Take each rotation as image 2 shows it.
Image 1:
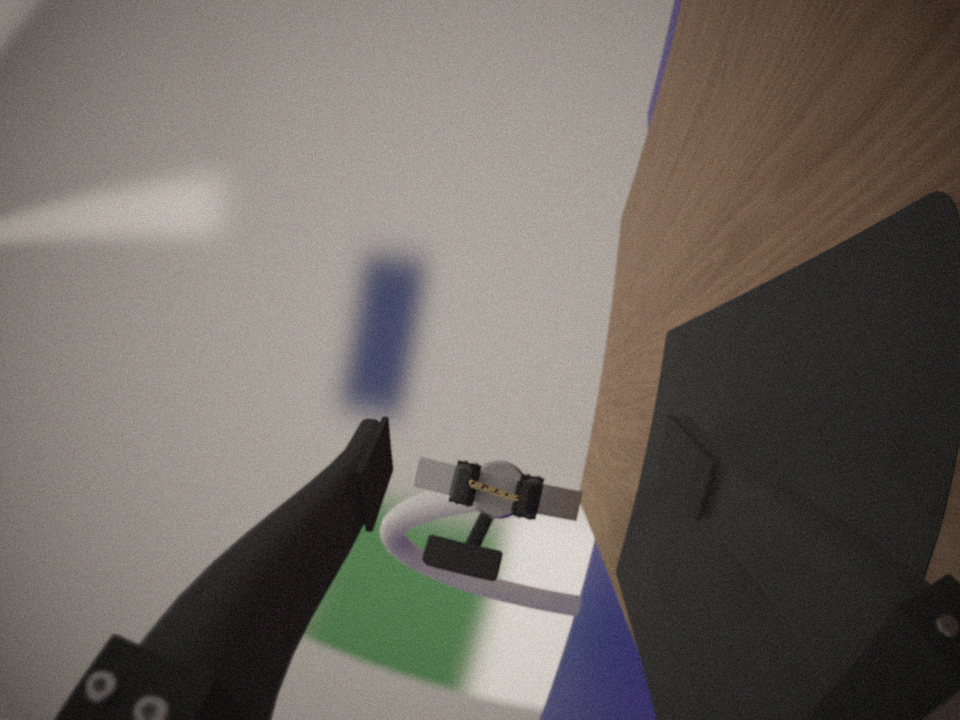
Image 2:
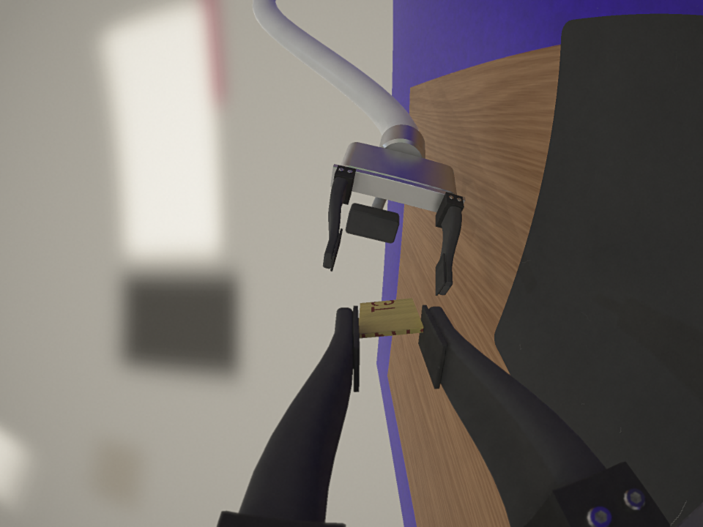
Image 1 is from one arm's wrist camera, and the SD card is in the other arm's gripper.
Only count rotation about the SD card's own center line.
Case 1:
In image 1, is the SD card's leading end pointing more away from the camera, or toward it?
Toward
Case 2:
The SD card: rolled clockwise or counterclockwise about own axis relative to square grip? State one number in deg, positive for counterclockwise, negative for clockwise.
6.4
